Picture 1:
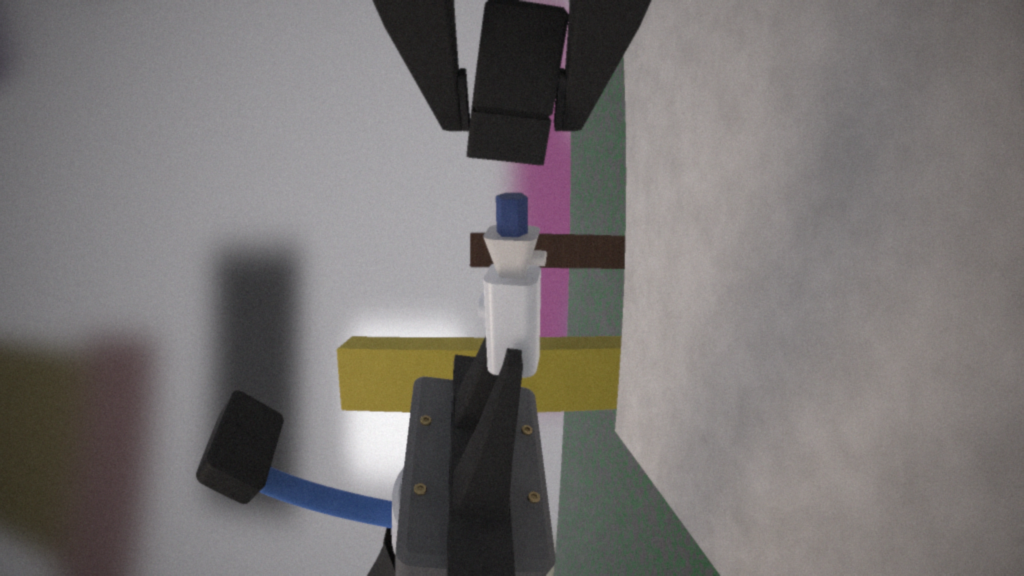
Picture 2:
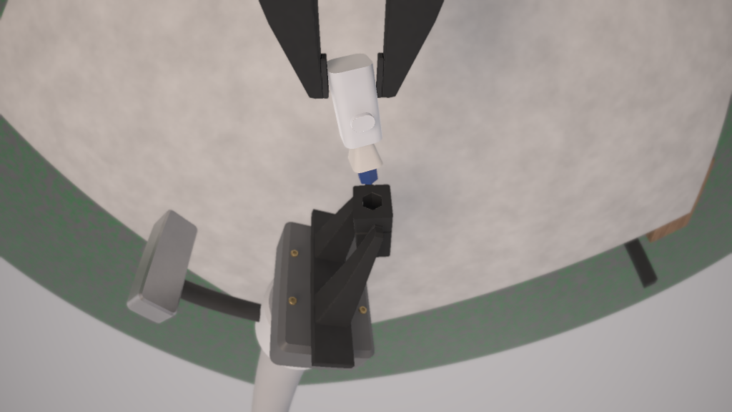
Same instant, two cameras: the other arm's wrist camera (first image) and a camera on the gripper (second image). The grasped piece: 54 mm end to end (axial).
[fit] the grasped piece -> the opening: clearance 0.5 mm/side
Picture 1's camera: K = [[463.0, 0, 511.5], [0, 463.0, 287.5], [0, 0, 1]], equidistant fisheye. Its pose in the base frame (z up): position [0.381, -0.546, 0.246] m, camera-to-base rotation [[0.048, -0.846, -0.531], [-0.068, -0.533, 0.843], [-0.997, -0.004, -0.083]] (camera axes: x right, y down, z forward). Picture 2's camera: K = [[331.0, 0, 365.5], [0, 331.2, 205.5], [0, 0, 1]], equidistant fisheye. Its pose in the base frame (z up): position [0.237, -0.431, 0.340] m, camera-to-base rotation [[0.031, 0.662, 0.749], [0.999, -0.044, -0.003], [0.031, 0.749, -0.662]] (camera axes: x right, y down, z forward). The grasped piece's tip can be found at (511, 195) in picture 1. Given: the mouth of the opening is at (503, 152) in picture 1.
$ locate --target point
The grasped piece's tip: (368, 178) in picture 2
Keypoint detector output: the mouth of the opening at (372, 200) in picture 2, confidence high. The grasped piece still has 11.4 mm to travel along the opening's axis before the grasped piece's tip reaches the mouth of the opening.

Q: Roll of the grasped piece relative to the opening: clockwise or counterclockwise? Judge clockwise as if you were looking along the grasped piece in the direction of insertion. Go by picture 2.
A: counterclockwise
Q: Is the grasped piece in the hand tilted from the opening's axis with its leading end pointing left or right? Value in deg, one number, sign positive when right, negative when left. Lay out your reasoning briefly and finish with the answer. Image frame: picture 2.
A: Leading end at (368, 178)
50 mm back along its center line: (349, 71)
If it were straight, that would be at (364, 79)
The difference has a component of 15.3 px left
At about 2.96 px/mm, that's 15.3 / 2.96 = 5.2 mm
Its back end leans asin(5.2 / 50) = 6° that way, so its leading end points right
=> +6
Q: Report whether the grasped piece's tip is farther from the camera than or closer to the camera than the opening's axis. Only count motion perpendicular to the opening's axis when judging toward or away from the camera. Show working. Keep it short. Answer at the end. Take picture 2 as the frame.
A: Picture 2: leading end at (368, 178), opening at (372, 200)
Picture 1: leading end at (511, 195), opening at (503, 152)
Let g be the gap along the axis, d the offset away from picture 2's camera, and s the offset to the right in picture 2
s ≈ -1.5 mm
In picture 2 it looks 9.7 mm out along the axis: 0.6 g + 0.8 d + 0.01 s = 9.7
In picture 1 it looks 11.3 mm out along the axis: 0.97 g - 0.03 d - 0.26 s = 11.3
Solving: g = 11.4 mm, d = 3.6 mm
=> farther
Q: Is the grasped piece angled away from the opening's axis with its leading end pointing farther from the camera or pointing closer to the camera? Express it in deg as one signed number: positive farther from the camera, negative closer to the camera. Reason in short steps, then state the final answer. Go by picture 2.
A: If it were straight, the grasped piece would be seen about 41° from end-on
It's seen about 49° from end-on
Its back end leans 49 - 41 = 8° farther from the camera, so its leading end points closer to the camera
=> -8
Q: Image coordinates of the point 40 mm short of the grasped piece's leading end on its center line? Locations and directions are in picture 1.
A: (513, 325)
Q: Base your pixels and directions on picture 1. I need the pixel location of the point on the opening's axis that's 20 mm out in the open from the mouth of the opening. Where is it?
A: (494, 221)
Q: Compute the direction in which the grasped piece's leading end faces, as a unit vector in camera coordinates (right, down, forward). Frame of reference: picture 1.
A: [-0.01, -0.89, -0.45]
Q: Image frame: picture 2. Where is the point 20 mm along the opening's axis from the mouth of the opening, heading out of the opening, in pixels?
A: (371, 171)
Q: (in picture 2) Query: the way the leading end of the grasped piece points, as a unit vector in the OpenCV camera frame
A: [0.13, 0.69, 0.71]
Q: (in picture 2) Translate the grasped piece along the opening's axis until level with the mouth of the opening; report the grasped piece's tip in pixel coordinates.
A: (368, 195)
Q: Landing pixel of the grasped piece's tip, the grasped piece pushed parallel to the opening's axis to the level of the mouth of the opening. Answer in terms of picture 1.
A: (517, 155)
